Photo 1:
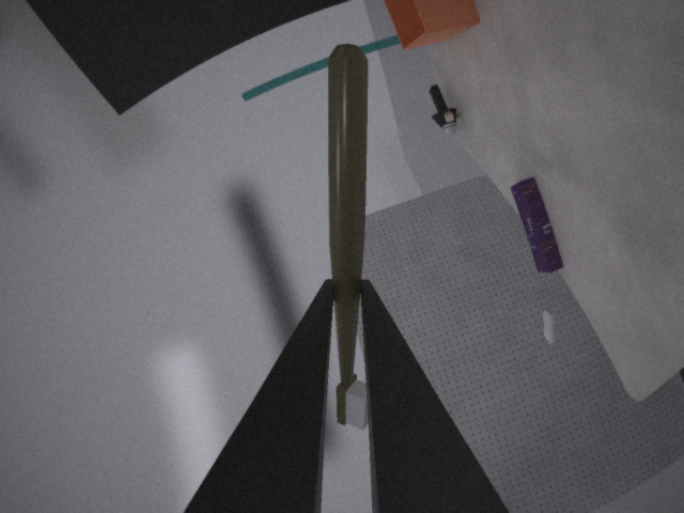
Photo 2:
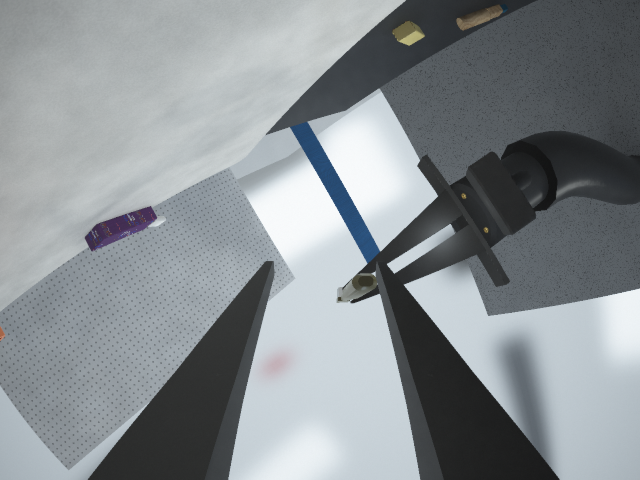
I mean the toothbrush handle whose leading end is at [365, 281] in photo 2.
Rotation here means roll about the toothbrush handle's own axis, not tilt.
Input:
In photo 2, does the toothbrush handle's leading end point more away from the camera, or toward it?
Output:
toward

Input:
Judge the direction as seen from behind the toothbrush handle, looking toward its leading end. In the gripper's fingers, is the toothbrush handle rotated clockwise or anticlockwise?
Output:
anticlockwise

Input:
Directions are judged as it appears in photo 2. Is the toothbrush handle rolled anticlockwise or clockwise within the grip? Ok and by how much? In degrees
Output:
clockwise, 29°
